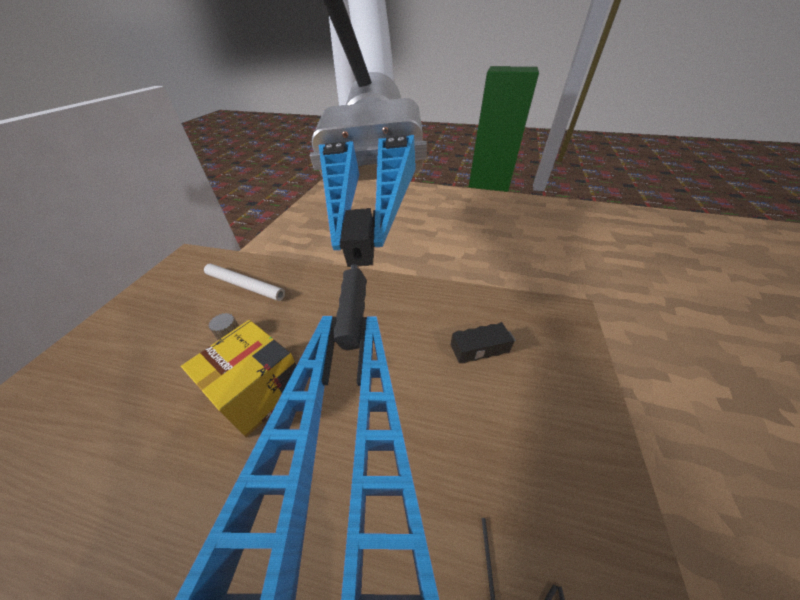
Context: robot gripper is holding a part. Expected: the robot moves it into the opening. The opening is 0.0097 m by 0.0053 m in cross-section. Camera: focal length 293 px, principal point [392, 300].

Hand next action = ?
Turn the part 13.3° clockwise, as seen from its rear end. Shift the part 1 mm left and 1 mm towards the camera. Then slide it straight in.
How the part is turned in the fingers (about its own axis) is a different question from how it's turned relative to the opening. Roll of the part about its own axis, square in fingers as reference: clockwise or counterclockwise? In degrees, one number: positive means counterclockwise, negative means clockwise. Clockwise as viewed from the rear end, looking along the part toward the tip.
19.3
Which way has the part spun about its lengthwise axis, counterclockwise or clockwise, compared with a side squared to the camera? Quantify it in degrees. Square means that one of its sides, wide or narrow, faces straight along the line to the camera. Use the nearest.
Counterclockwise, 29.3°
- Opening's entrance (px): [357, 253]
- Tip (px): [356, 269]
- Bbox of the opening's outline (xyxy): [351, 247, 362, 259]
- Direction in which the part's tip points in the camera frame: [0.00, -0.77, 0.64]
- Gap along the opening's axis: 12 mm
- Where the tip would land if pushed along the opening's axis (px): [357, 255]
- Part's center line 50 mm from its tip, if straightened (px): [347, 342]
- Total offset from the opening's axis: 2 mm
